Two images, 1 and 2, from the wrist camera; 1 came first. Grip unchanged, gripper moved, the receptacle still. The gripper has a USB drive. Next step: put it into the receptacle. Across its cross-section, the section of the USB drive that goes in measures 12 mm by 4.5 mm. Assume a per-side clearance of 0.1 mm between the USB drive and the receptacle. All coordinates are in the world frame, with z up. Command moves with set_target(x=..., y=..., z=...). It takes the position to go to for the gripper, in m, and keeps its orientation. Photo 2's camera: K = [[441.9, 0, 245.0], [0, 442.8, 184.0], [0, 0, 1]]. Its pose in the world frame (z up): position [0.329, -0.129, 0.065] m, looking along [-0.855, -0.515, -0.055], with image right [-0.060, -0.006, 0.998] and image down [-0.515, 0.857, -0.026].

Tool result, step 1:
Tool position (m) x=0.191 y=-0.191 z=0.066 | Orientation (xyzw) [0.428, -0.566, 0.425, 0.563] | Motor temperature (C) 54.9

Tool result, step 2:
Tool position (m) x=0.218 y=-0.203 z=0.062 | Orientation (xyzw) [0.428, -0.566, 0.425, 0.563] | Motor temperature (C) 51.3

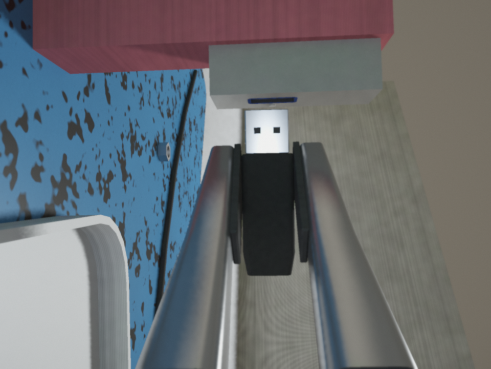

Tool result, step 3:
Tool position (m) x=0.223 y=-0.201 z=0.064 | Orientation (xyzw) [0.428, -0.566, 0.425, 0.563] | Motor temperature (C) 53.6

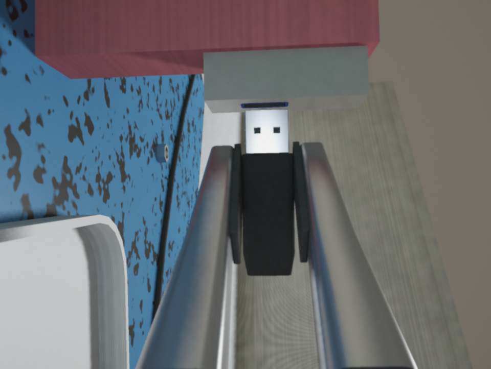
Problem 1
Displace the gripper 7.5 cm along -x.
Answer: set_target(x=0.148, y=-0.201, z=0.064)
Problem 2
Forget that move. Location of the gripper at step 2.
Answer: x=0.218 y=-0.203 z=0.062
